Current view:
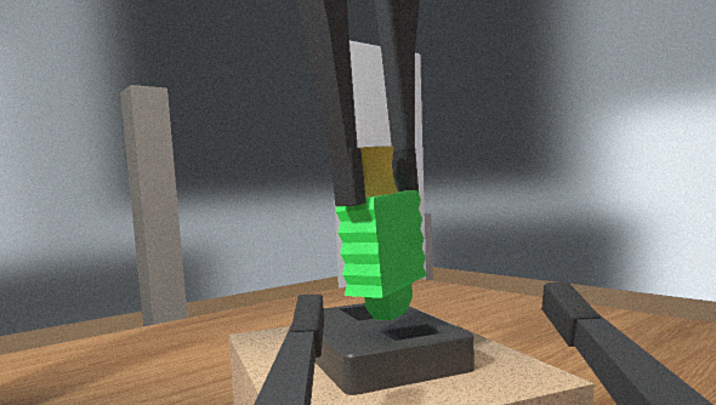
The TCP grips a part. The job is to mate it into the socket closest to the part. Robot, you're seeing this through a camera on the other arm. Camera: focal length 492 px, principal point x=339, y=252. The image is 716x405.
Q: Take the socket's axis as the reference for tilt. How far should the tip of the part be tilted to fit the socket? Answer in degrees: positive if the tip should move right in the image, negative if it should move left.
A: -3.0°
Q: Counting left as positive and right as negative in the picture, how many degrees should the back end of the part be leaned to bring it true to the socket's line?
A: -3.0°
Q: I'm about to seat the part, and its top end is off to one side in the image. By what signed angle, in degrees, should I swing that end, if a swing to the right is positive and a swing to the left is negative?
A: 3.0°
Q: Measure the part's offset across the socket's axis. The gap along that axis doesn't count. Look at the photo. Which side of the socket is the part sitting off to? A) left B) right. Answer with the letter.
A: A
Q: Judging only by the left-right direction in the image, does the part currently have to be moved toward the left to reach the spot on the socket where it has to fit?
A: No
